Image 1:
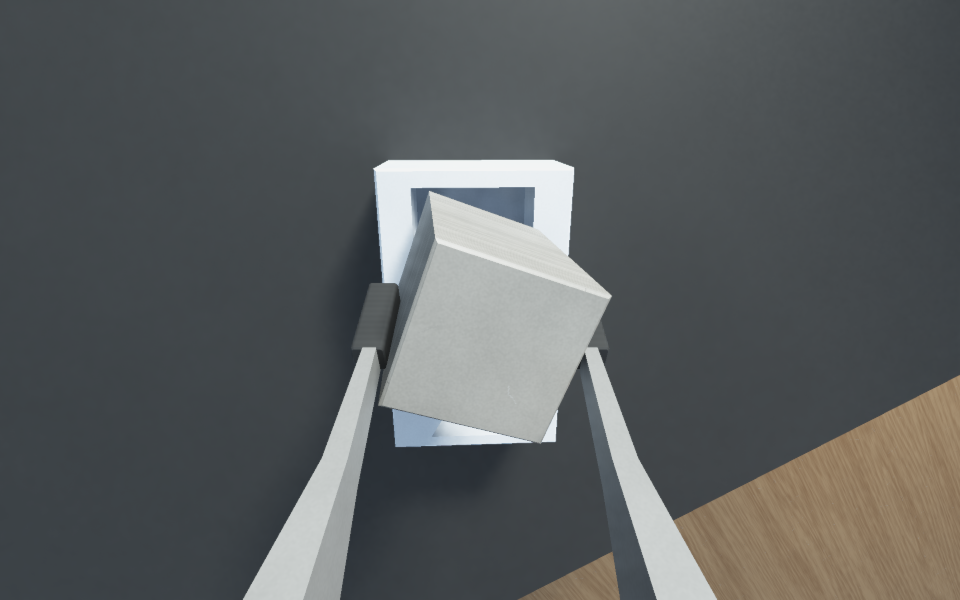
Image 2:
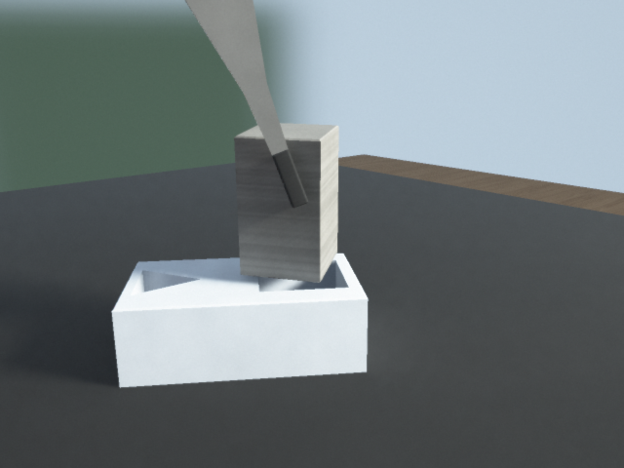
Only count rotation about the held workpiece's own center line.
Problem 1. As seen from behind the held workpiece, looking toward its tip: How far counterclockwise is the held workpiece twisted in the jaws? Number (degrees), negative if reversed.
-20.3

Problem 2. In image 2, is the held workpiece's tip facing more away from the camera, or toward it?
Away

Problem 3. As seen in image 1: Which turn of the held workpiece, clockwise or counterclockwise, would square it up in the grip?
Counterclockwise

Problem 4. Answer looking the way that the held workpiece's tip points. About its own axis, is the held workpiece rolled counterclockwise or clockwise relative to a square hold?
Clockwise

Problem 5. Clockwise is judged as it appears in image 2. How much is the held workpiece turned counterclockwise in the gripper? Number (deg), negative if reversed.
-20.3
